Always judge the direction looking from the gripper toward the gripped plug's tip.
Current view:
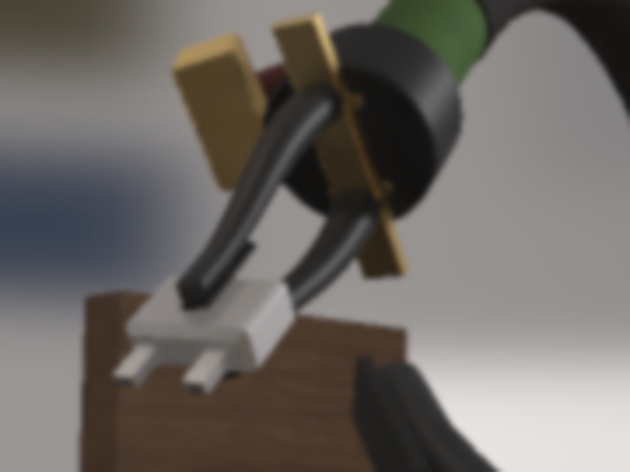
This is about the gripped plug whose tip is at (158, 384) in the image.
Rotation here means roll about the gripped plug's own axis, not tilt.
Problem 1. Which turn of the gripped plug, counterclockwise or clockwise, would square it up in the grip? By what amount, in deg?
clockwise, 7°
